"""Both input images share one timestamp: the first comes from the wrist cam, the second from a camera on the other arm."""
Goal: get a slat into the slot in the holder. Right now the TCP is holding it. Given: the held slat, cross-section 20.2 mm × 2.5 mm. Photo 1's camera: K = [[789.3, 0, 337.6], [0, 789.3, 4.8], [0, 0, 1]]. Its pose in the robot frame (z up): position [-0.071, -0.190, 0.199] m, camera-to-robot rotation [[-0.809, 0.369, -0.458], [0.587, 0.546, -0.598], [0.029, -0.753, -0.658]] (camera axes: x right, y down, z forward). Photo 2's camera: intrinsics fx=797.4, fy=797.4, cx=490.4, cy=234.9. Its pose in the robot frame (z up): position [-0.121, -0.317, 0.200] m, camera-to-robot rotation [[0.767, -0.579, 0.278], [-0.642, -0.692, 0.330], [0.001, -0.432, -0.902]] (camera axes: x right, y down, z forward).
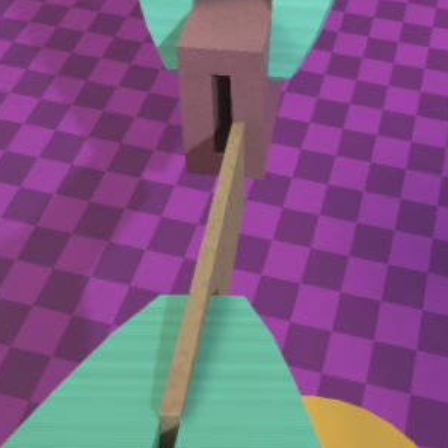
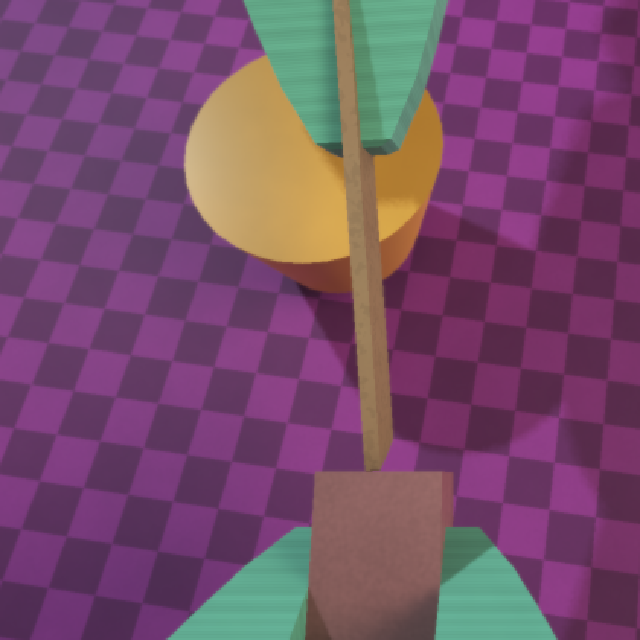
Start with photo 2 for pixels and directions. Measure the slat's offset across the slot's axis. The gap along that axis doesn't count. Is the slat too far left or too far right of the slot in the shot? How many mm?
Left, 2 mm
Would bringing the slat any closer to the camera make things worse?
No
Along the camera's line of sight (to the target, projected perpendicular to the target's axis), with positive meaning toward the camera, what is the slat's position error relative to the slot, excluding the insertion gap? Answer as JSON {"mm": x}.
{"mm": -11}
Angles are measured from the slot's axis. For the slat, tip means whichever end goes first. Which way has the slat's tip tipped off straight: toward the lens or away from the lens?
Away from the lens, by 16°.
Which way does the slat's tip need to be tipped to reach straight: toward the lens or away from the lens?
Toward the lens, by 16°.
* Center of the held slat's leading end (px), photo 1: (238, 165)
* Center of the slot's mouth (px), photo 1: (222, 116)
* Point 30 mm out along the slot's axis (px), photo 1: (191, 224)
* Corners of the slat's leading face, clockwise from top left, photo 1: (232, 122), (244, 122), (244, 206), (232, 206)
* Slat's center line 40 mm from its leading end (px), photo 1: (214, 278)
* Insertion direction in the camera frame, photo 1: [0.06, -0.53, 0.84]
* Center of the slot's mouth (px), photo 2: (393, 472)
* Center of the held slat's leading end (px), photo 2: (380, 455)
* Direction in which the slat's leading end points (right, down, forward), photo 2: [0.07, 1.00, -0.01]
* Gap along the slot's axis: 3 mm
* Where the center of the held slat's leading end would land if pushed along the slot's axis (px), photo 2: (379, 472)
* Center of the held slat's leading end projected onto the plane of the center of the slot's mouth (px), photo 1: (240, 155)
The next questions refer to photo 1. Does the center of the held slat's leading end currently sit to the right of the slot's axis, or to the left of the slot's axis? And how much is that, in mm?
Right, 6 mm
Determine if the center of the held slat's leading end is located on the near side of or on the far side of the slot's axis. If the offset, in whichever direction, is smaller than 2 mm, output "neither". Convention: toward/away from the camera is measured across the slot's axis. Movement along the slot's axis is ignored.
Far side
